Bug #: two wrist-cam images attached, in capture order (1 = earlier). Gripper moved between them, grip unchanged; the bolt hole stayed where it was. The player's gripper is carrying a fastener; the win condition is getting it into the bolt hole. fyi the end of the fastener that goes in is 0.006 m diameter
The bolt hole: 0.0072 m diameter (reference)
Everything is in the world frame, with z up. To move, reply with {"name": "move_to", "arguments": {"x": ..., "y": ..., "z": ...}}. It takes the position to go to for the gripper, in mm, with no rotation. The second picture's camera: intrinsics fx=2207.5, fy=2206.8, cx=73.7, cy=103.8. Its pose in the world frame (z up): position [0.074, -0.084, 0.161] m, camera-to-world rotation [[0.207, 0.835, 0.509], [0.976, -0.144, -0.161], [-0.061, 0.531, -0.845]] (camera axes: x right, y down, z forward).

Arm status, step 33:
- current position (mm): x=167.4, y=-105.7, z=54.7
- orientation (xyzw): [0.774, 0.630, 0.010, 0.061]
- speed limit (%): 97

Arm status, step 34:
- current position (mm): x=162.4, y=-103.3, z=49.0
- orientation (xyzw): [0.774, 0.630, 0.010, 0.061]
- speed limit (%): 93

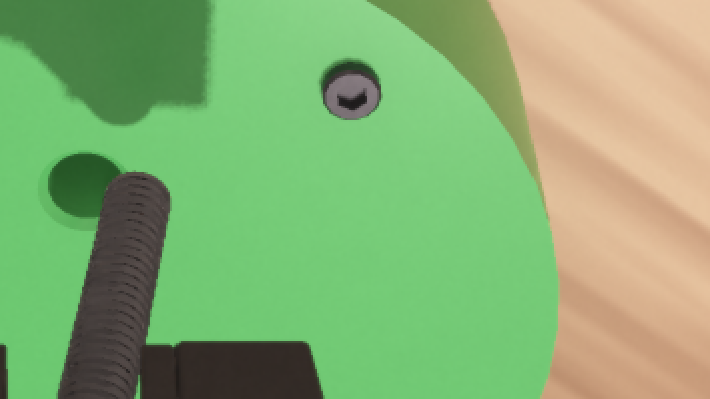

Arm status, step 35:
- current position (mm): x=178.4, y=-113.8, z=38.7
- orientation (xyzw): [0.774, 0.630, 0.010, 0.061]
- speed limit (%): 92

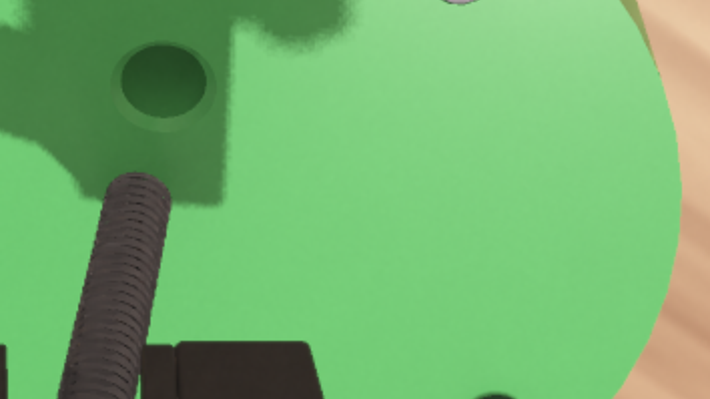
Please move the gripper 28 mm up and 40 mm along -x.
{"name": "move_to", "arguments": {"x": 138.4, "y": -113.8, "z": 66.7}}
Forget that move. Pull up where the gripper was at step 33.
x=167.4, y=-105.7, z=54.7
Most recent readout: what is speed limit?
92%
